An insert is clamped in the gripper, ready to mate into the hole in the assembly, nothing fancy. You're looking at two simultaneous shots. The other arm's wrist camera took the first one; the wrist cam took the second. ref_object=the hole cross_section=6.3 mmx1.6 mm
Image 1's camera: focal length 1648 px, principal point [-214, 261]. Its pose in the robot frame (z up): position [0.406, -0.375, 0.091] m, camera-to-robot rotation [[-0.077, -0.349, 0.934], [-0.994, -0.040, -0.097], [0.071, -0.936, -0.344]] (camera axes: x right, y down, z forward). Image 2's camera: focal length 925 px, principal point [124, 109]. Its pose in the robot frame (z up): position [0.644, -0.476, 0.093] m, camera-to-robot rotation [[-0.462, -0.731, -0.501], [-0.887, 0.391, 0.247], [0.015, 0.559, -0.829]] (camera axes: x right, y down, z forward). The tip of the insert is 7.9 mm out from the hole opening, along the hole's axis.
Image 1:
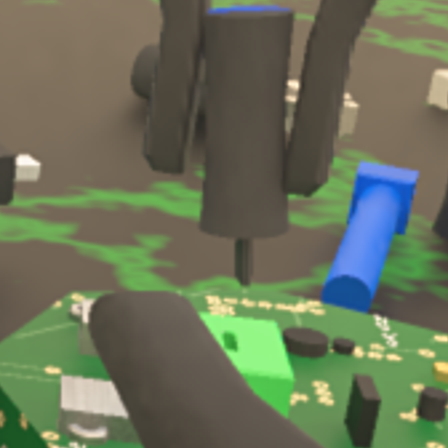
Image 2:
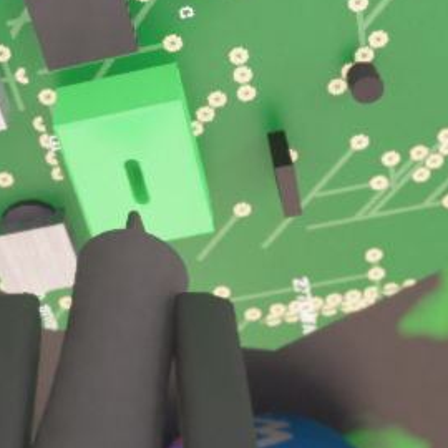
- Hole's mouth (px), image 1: [230, 340]
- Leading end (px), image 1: [242, 281]
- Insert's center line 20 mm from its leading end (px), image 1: [245, 118]
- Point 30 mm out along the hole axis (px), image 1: [272, 105]
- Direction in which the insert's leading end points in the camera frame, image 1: [0.05, 0.97, 0.24]
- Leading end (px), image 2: [140, 232]
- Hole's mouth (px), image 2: [136, 183]
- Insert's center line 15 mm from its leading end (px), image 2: [119, 341]
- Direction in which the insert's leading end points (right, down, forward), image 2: [0.14, -0.51, 0.85]
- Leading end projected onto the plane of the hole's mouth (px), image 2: [138, 182]
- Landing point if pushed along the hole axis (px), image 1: [232, 340]
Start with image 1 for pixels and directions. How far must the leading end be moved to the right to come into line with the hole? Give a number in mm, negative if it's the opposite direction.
0
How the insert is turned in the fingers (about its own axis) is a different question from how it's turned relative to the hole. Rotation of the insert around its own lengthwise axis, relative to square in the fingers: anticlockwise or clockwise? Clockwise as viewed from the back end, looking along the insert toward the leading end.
Anticlockwise
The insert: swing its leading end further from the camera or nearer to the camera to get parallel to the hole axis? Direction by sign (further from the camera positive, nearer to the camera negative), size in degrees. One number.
4
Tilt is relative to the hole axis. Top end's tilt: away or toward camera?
away
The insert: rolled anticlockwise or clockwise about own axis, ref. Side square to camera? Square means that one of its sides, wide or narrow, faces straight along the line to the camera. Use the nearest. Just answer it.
Anticlockwise
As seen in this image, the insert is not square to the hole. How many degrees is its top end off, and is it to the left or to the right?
8 degrees, to the left
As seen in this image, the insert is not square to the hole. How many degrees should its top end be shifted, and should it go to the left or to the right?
8 degrees, to the right
